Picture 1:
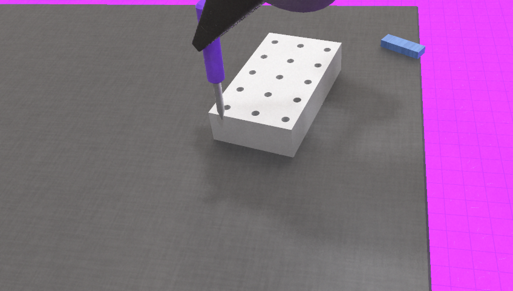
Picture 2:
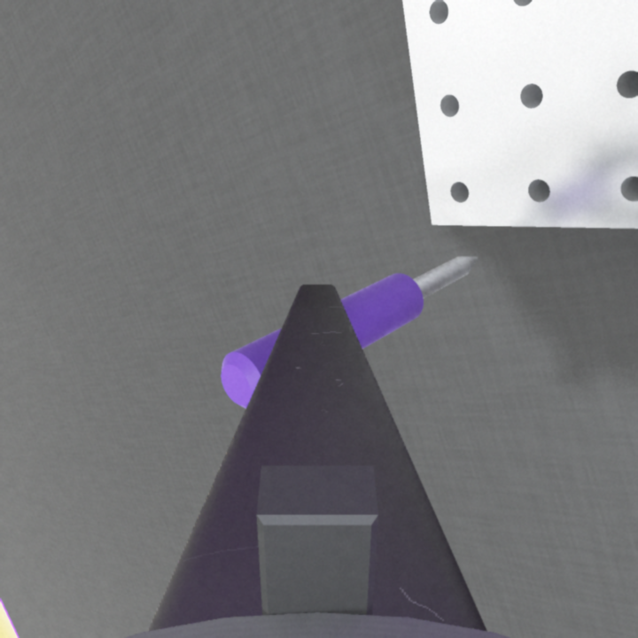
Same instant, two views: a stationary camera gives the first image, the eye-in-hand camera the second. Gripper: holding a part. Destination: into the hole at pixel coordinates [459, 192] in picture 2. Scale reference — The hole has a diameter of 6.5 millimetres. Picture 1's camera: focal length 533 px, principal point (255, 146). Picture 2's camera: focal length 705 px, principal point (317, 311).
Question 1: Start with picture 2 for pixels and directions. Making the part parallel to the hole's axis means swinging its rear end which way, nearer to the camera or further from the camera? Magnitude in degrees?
1° further
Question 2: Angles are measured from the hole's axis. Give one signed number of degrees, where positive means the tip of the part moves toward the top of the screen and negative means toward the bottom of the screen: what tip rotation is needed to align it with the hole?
2
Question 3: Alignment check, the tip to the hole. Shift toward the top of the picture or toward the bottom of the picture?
Up
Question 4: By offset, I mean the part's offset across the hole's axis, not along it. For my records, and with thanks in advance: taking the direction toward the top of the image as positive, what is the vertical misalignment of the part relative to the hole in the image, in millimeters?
-19.9 mm
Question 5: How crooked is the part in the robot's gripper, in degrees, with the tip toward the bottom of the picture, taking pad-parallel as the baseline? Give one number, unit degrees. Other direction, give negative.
+3
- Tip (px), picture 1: (222, 119)
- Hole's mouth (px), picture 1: (226, 107)
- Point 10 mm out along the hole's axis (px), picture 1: (225, 97)
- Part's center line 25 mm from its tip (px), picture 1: (218, 92)
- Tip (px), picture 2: (477, 257)
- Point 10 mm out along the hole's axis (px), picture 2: (441, 200)
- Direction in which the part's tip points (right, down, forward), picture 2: [0.67, -0.32, 0.67]
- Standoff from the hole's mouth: 4.1 mm
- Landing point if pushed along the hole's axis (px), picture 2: (484, 253)
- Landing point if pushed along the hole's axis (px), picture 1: (223, 123)
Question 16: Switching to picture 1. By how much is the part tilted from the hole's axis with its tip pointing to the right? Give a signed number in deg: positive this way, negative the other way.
-1
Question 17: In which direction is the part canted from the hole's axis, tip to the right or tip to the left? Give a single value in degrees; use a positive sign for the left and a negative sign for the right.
+1
